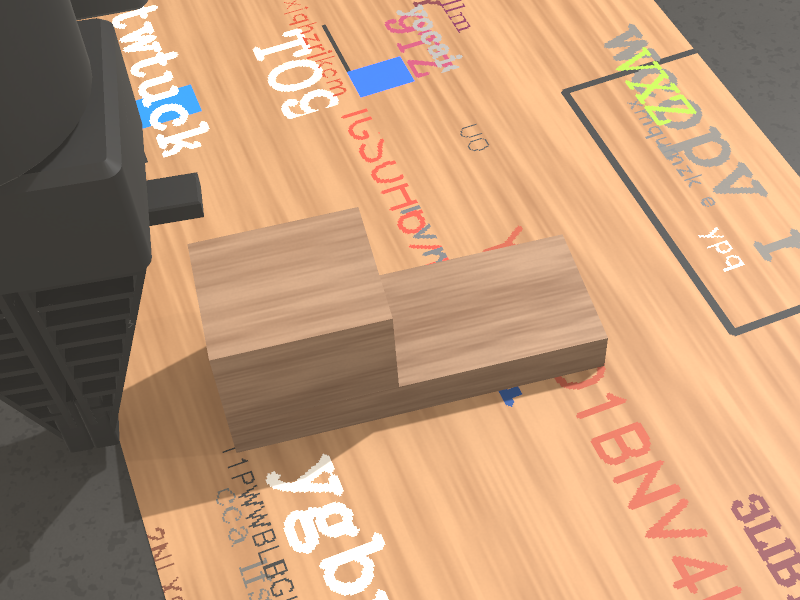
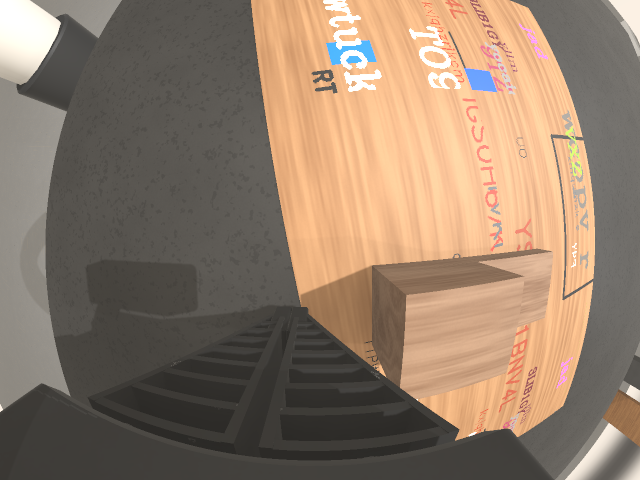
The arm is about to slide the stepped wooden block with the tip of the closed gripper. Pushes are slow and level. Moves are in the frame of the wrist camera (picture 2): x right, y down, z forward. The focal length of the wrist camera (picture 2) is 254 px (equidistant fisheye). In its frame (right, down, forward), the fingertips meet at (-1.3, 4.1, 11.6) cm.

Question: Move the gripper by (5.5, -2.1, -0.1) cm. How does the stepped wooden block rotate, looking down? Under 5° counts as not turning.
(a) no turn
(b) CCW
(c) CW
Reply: c
